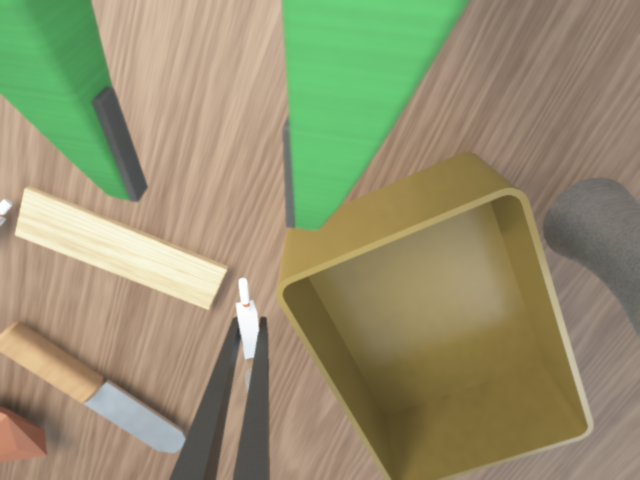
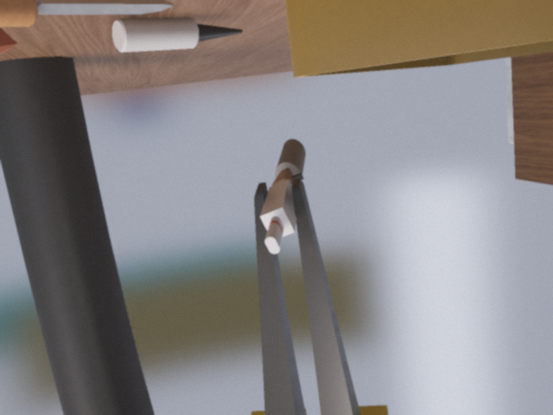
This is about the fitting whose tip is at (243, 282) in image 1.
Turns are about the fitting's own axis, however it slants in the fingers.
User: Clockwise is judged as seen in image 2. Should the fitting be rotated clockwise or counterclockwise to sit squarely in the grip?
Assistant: Clockwise
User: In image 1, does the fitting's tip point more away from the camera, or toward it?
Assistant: Toward
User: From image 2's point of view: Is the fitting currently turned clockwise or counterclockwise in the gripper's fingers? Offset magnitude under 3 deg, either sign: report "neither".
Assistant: Counterclockwise
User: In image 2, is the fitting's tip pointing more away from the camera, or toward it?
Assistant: Toward
